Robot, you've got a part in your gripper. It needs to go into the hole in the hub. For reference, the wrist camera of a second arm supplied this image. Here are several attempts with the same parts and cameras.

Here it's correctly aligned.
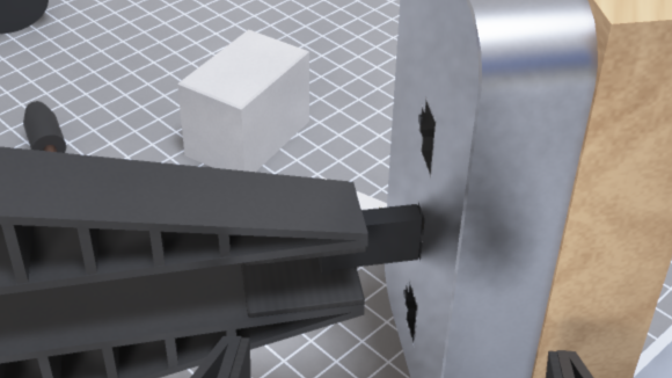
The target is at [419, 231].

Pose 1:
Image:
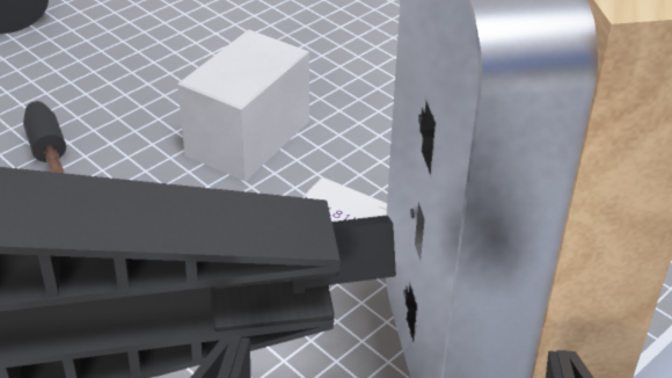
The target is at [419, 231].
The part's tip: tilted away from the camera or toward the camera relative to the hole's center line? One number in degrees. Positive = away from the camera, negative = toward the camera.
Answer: -1
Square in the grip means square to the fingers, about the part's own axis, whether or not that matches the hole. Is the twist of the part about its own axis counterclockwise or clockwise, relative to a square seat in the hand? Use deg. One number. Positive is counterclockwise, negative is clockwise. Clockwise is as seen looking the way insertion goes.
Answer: 30
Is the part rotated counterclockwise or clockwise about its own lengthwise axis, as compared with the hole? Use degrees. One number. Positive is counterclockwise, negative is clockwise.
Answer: 24
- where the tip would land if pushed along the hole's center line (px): [425, 241]

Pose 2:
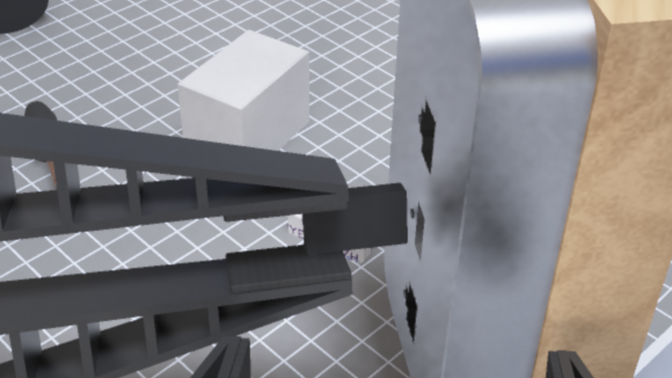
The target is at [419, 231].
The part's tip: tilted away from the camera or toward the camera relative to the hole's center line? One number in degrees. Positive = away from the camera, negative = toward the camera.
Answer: 0
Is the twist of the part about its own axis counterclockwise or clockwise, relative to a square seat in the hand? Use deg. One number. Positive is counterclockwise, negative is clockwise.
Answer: 0
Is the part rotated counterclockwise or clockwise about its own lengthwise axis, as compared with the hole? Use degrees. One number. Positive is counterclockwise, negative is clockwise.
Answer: 20
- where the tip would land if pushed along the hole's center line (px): [420, 211]

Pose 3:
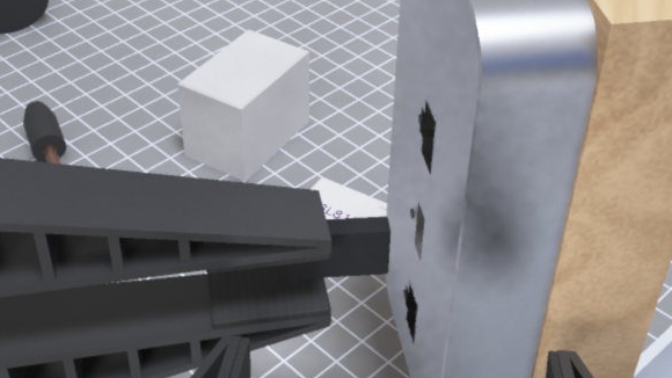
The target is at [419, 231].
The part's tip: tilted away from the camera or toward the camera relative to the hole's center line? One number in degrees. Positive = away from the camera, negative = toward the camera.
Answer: -3
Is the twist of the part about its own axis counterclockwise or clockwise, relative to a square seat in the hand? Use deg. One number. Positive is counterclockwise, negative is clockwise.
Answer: 0
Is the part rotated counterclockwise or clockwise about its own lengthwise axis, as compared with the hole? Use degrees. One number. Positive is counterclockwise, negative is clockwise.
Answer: 3
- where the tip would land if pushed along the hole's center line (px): [422, 241]

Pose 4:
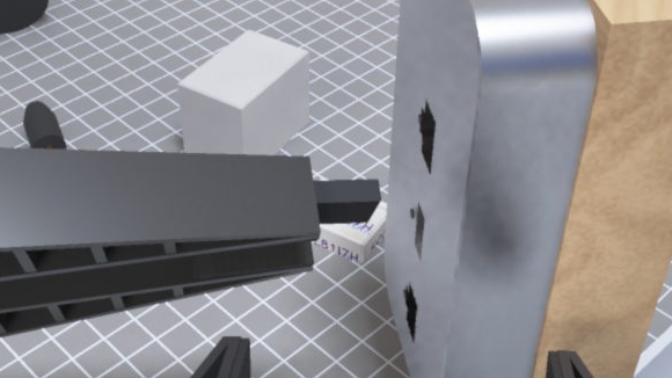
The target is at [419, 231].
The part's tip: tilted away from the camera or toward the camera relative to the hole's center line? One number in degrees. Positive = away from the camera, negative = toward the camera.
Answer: 5
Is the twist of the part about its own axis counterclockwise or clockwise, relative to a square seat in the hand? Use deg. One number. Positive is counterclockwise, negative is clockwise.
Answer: 0
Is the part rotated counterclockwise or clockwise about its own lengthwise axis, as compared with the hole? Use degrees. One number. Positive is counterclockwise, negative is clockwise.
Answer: -26
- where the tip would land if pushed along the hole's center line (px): [420, 196]

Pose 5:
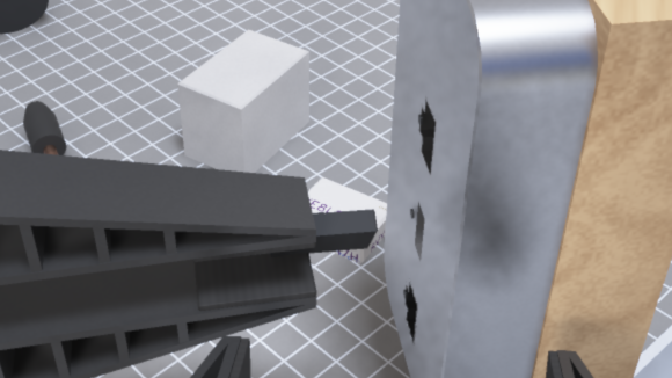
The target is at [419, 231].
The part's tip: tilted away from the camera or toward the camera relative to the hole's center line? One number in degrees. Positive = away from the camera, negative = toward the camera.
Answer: 2
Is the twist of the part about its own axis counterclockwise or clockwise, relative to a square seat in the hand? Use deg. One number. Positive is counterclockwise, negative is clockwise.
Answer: -28
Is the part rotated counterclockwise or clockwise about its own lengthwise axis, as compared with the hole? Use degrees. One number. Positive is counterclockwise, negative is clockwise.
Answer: -28
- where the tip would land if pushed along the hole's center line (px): [417, 224]

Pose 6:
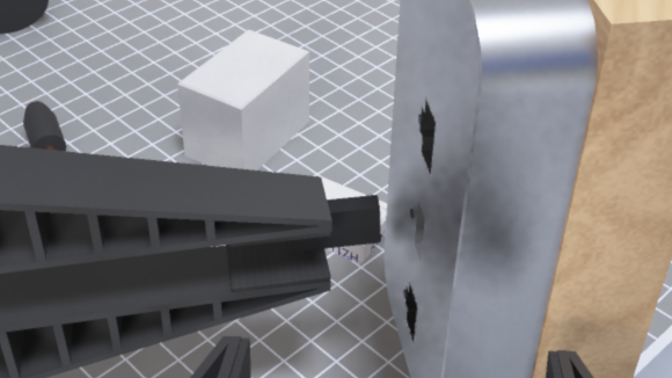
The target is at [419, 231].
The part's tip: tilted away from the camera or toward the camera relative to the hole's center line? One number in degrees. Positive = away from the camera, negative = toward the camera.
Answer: -5
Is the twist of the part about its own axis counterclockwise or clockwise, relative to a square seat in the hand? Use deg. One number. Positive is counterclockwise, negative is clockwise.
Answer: 0
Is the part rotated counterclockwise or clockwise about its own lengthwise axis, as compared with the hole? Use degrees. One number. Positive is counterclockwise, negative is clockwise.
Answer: 0
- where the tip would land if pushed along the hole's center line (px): [387, 217]

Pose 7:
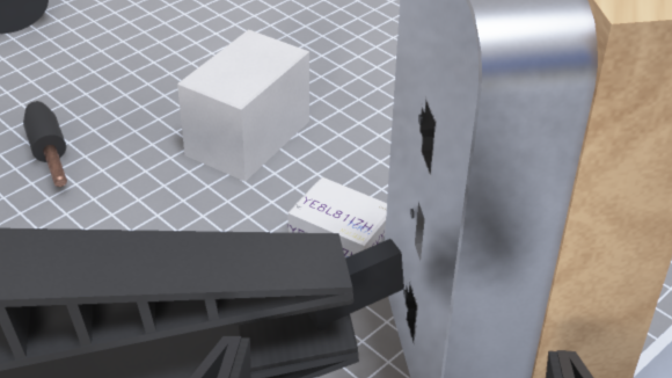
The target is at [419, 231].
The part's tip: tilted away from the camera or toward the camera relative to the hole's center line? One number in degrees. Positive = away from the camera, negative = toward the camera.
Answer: 7
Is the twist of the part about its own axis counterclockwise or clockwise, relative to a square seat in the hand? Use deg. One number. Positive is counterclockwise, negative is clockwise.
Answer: 0
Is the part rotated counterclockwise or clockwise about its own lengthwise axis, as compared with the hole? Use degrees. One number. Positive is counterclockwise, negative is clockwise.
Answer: 0
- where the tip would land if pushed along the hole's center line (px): [416, 261]
